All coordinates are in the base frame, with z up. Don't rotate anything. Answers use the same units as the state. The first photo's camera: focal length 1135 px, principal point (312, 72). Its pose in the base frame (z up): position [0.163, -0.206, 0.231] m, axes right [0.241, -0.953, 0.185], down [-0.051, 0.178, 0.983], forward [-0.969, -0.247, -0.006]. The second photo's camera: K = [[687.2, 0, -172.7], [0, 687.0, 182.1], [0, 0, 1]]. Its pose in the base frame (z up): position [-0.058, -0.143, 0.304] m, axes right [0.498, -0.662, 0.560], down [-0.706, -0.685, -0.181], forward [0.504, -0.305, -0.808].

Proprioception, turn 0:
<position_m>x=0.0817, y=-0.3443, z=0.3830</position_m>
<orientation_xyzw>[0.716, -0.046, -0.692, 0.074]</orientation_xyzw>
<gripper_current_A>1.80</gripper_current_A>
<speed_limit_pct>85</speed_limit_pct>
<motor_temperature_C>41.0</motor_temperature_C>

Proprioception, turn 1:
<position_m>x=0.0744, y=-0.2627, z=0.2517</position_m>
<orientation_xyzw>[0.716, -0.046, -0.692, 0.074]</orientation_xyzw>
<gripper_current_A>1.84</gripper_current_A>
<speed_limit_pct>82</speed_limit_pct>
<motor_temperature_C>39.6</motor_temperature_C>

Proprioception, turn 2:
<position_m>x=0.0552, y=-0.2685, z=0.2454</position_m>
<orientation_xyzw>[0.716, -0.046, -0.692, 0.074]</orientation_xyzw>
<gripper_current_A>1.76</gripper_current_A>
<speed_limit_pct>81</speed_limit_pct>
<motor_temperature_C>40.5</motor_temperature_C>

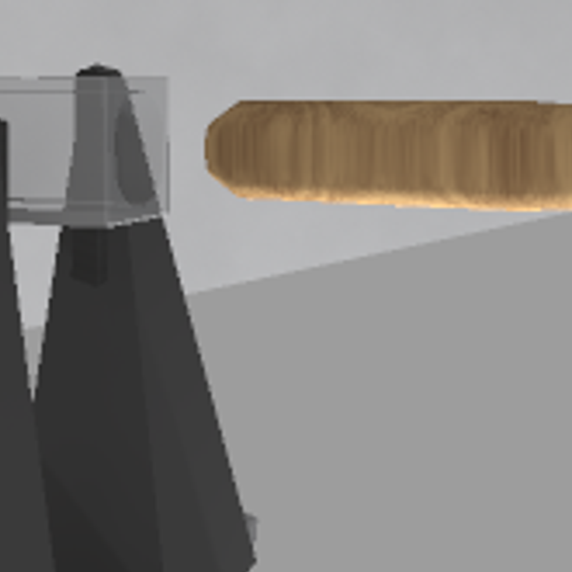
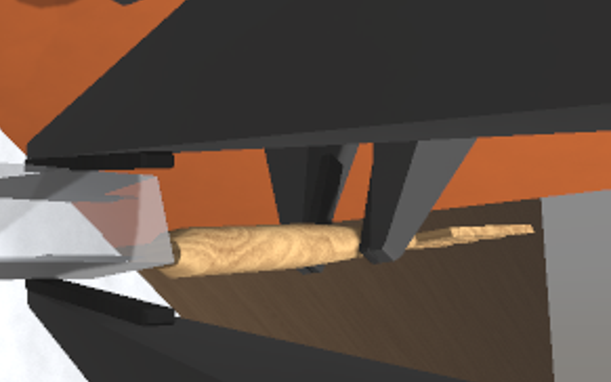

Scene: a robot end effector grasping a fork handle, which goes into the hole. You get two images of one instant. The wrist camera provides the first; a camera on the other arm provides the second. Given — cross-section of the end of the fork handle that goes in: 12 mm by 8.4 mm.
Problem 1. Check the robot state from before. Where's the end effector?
x=0.0552, y=-0.2685, z=0.2454
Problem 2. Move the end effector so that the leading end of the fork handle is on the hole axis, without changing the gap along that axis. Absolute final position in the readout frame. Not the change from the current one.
x=0.0583, y=-0.2661, z=0.2450
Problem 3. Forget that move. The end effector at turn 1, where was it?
x=0.0744, y=-0.2627, z=0.2517
